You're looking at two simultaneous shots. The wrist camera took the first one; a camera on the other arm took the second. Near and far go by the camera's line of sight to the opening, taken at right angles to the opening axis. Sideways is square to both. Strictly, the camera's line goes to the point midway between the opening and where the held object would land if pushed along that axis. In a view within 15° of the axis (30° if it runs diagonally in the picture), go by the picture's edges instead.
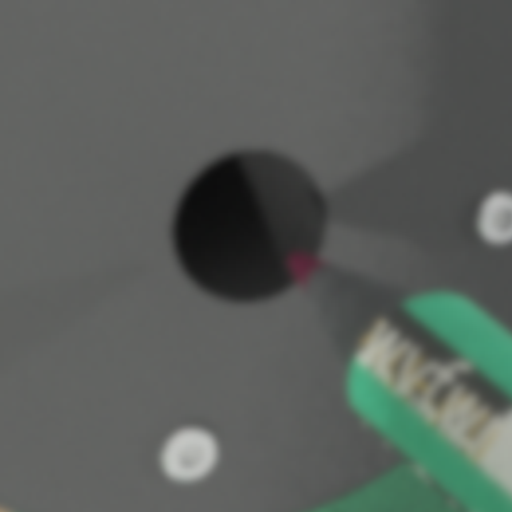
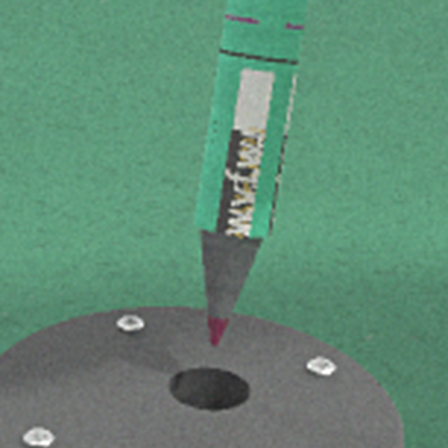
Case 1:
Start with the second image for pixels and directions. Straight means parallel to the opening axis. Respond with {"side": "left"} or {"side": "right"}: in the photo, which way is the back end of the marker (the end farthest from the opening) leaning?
{"side": "right"}
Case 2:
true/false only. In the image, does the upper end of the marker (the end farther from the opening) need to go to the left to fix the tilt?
true
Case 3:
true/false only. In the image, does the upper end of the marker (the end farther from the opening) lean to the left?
false
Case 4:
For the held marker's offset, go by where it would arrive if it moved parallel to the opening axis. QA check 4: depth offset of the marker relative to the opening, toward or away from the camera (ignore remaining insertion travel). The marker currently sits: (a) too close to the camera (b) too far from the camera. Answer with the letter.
b
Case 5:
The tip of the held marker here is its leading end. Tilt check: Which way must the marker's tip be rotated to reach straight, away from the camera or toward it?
The tip must be rotated 15.5° away from the camera.
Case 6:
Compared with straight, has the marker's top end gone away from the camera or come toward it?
Away
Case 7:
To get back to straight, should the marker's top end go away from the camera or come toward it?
Toward
